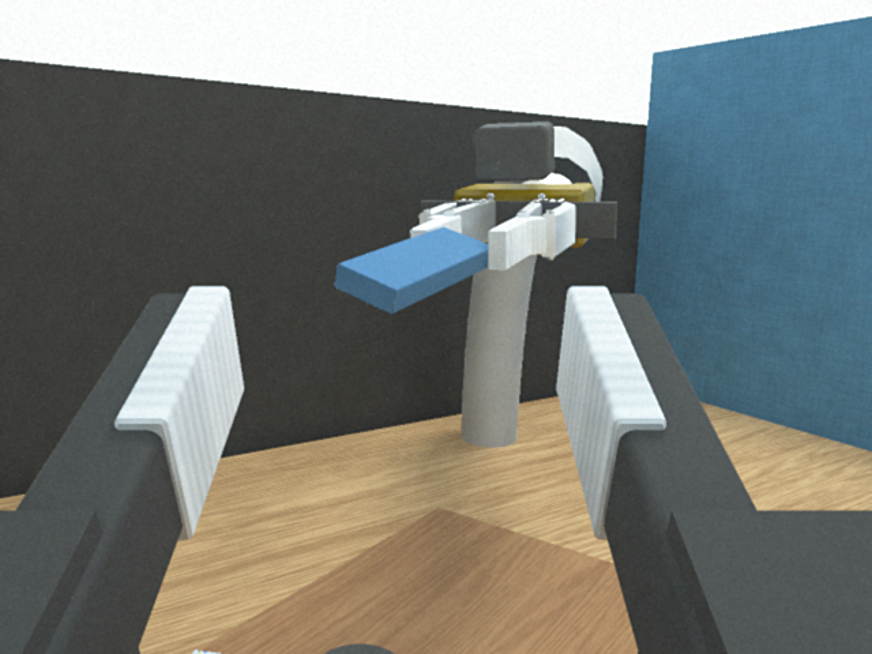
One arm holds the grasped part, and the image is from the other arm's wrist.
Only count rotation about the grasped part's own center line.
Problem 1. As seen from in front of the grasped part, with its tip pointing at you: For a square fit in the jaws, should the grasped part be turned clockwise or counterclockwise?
counterclockwise
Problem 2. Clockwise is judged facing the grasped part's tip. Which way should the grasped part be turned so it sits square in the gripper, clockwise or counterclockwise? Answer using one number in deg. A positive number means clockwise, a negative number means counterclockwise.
-16
